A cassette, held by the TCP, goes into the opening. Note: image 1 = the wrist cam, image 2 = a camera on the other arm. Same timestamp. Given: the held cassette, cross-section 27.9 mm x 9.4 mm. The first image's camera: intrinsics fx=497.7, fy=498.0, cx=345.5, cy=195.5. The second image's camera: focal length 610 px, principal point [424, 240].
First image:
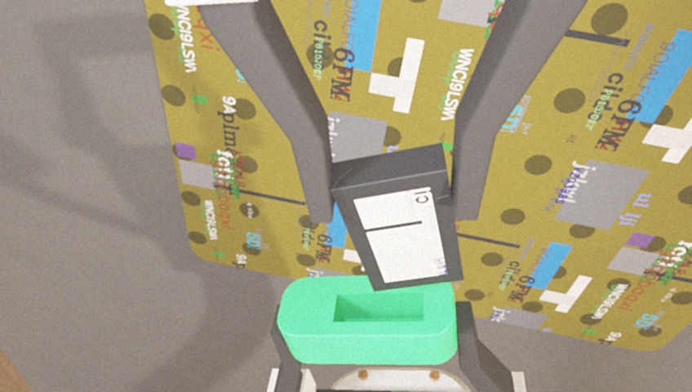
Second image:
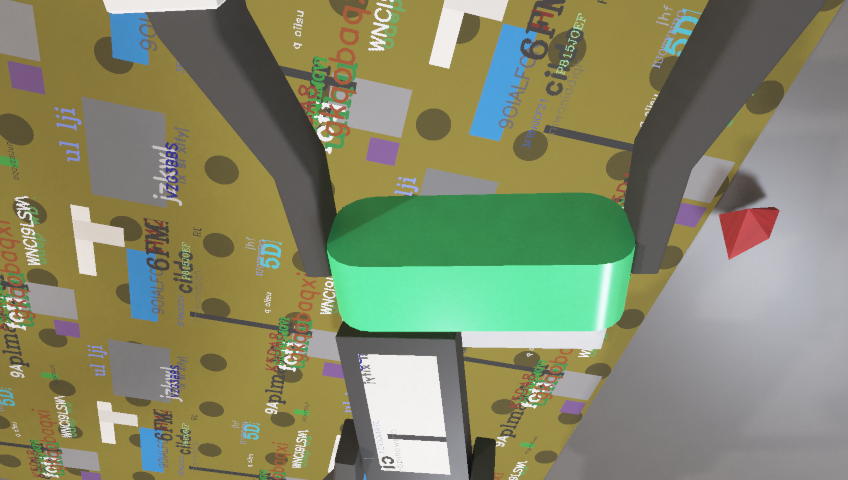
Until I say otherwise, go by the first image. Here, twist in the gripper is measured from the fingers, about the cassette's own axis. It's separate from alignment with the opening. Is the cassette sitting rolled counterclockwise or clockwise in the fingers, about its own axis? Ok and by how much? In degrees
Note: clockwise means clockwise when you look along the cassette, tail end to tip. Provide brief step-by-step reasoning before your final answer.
Across its tip, its midline runs from [373, 279] to [461, 267]
Square in the fingers, that would run from [373, 277] to [462, 269]
So it's rolled about 3° counterclockwise
Final answer: counterclockwise, 3°
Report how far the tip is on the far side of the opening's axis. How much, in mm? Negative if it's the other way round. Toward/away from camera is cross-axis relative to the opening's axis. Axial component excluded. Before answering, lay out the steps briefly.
The first image: tip at [416, 273], opening at [378, 307]
The second image: tip at [397, 325], opening at [454, 297]
Let g be the gap along the axis, d the offset away from the first image's camera, and s the offset to the right in the first image
s ≈ 14.2 mm
In the first image it looks 7.1 mm out along the axis: 0.59 g + 0.81 d - 0.06 s = 7.1
In the second image it looks 5.9 mm out along the axis: 0.74 g - 0.65 d - 0.17 s = 5.9
Solving: g = 12.1 mm, d = 1.0 mm
Final answer: 1.0
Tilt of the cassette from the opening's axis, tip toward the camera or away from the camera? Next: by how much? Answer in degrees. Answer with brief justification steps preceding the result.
If it were straight, the cassette would be seen about 39° from end-on
It's seen about 32° from end-on
Its tail end leans 39 - 32 = 7° toward the camera, so its tip points away from the camera
Final answer: away, 7°
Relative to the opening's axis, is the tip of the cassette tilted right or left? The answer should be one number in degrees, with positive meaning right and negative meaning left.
4
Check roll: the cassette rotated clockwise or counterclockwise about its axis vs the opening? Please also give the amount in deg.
counterclockwise, 5°
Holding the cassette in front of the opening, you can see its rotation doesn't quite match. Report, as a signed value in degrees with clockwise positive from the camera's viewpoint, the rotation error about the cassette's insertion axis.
-5 degrees
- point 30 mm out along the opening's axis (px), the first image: [363, 246]
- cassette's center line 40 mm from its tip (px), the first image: [393, 191]
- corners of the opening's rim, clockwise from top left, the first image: [336, 294], [423, 292], [423, 321], [332, 322]
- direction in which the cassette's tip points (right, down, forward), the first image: [0.25, 0.64, 0.73]
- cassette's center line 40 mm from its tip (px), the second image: [416, 446]
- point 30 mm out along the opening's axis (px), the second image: [458, 389]
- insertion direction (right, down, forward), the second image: [-0.06, -0.80, -0.59]
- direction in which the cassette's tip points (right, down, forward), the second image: [-0.10, -0.87, -0.48]
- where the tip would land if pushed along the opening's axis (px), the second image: [393, 285]
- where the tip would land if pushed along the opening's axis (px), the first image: [420, 296]
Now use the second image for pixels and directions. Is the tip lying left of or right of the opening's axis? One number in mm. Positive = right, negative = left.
-13.1
